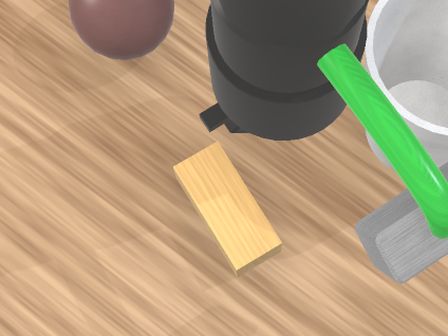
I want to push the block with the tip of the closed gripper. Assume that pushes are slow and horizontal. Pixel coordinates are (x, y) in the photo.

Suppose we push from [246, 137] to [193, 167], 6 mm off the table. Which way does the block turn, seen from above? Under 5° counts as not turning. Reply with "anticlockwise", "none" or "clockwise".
anticlockwise

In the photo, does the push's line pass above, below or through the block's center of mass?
Above it

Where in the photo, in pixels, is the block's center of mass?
[227, 209]

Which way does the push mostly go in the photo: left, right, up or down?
left
